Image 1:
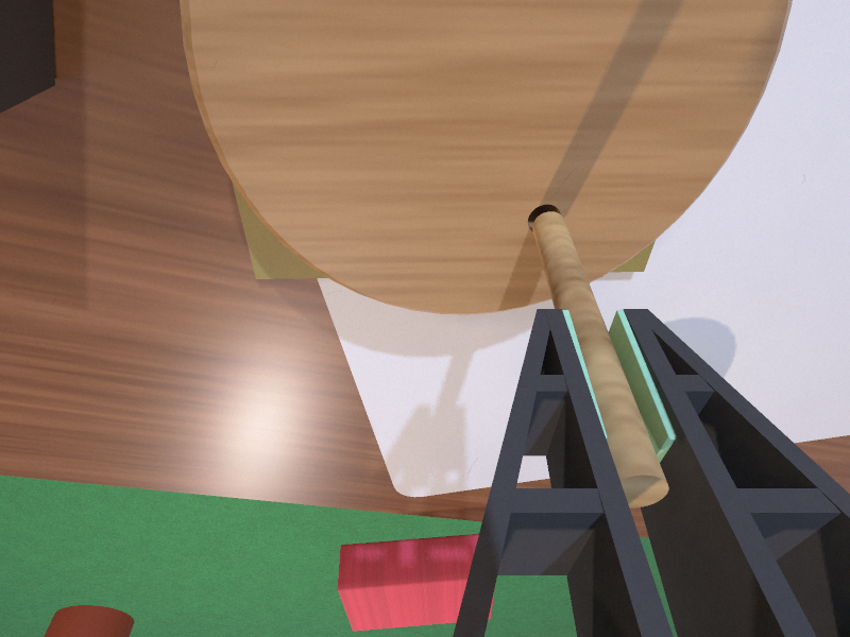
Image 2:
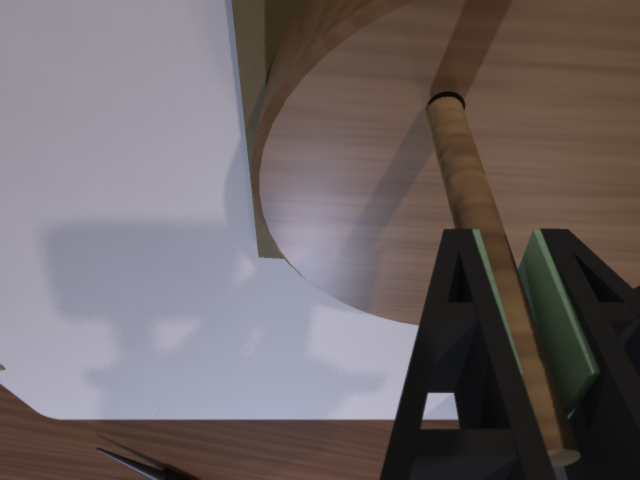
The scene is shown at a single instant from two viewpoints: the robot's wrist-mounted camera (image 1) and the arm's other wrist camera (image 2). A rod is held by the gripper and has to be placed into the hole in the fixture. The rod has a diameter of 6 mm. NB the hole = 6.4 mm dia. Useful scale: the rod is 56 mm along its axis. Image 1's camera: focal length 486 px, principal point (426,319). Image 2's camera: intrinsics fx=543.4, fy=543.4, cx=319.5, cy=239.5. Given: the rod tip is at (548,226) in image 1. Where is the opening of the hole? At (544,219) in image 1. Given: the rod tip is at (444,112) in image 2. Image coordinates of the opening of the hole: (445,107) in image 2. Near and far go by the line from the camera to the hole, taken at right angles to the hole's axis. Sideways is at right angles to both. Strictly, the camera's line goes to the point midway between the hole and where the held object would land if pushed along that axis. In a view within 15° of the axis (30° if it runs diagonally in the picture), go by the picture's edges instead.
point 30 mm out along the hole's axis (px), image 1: (596,318)
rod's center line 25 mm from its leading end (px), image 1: (575,306)
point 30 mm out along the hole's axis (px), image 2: (465,245)
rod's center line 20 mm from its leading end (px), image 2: (470,199)
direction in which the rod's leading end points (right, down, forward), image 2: [-0.03, -0.76, 0.65]
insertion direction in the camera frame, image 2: [0.06, -0.76, 0.65]
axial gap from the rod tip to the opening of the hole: 1.8 mm
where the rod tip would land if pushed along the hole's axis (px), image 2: (443,105)
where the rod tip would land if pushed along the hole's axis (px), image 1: (546,221)
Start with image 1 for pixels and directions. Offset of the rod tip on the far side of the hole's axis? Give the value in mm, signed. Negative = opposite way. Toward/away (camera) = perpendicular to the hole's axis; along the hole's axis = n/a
0.6
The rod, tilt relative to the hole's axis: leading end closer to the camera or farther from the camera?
farther
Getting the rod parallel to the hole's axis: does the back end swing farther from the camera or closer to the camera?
farther
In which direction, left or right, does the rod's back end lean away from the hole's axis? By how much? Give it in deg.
4.6 deg left
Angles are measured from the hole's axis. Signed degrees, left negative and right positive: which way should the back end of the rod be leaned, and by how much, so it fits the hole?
+4.6°
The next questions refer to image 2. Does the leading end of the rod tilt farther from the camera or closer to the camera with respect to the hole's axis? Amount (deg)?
1.9 deg closer
